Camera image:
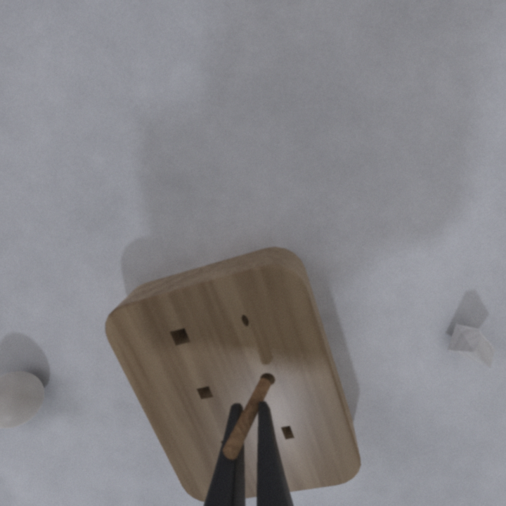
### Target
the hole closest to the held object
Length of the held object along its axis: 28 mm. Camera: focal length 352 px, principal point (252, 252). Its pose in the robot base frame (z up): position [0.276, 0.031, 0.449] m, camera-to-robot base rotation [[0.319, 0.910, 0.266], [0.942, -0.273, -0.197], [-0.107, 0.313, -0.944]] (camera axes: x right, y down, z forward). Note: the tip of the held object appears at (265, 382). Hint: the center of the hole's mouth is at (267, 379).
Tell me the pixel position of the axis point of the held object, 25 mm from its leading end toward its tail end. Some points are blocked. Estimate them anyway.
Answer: (234, 444)
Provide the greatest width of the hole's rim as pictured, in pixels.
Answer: 15 px
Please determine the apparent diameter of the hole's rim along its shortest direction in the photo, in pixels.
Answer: 12 px
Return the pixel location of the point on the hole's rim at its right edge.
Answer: (274, 380)
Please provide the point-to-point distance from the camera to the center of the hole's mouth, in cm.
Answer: 13.1 cm
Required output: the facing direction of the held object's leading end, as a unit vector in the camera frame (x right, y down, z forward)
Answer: [0.37, -0.36, 0.86]
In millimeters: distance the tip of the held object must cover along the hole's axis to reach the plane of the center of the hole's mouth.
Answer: 5.2 mm
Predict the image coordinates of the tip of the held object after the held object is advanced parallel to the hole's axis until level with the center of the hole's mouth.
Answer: (266, 372)
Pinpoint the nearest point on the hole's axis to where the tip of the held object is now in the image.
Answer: (266, 389)
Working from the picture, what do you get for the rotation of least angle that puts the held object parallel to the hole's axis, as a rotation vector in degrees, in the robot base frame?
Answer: [-16, 1, 0]
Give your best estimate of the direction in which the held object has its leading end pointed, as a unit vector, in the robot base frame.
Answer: [0.02, 0.27, -0.96]
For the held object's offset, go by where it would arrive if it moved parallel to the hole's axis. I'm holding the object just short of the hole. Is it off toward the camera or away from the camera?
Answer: It's off toward the camera.
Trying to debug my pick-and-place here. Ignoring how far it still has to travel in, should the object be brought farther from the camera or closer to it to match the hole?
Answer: Farther
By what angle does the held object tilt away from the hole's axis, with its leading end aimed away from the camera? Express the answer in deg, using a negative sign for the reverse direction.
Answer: -5
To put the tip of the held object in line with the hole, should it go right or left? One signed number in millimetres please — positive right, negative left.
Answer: 0.6
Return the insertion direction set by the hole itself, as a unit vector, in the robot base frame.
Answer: [0.00, 0.00, -1.00]
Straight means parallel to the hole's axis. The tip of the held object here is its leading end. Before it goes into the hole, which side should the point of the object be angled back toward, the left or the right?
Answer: It should be angled back toward the left.
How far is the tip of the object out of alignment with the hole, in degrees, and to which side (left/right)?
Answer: 15 degrees, right
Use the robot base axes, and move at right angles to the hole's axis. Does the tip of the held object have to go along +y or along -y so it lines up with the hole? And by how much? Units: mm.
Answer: -y, 0.5 mm
